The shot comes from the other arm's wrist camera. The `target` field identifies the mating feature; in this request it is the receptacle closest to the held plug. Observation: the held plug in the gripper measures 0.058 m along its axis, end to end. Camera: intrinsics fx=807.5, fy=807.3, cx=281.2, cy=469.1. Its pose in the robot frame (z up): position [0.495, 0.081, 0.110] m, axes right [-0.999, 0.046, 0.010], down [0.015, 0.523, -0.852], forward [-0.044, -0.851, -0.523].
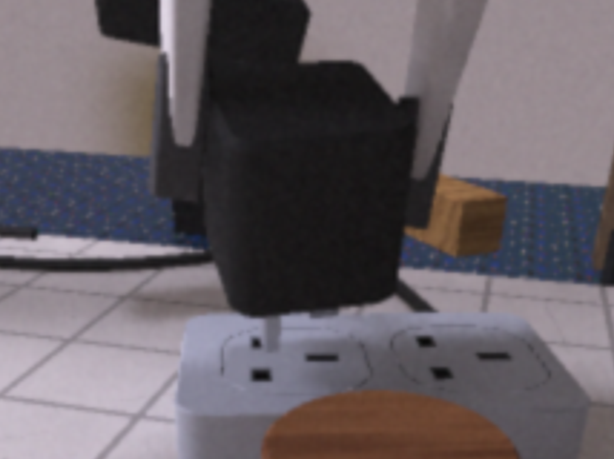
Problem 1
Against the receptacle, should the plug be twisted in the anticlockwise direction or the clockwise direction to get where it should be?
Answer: clockwise
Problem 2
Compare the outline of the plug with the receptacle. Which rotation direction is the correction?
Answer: Clockwise
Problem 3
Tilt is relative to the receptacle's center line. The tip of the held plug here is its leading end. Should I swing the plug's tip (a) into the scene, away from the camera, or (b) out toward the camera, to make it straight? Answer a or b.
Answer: b
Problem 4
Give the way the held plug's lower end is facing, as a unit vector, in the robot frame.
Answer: [-0.01, -0.23, -0.97]
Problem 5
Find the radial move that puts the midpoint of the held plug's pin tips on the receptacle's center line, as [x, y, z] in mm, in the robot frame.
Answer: [0.0, 0.2, 0.0]
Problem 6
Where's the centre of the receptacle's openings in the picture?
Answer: (294, 357)
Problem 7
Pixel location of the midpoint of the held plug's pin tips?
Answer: (295, 317)
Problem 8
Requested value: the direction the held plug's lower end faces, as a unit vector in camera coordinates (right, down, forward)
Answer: [-0.01, 0.71, 0.71]
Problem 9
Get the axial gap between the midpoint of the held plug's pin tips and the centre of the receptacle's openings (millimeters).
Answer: 12
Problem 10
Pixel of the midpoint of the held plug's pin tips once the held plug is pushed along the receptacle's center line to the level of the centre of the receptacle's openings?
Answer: (294, 357)
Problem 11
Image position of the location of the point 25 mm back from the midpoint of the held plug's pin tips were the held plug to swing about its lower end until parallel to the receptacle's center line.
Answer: (297, 224)
